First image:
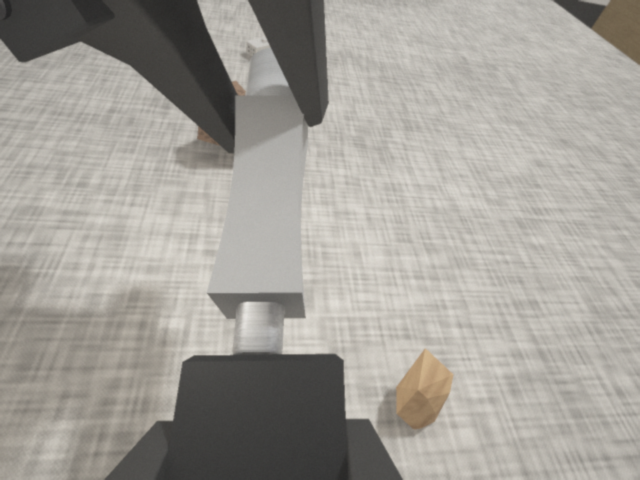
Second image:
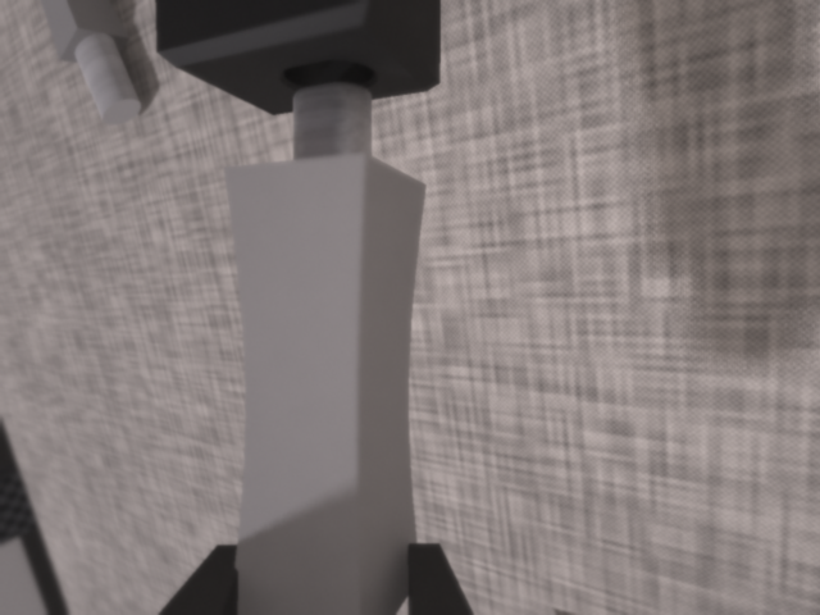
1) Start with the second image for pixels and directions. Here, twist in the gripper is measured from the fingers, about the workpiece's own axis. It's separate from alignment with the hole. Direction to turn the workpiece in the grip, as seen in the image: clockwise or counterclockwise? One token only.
clockwise
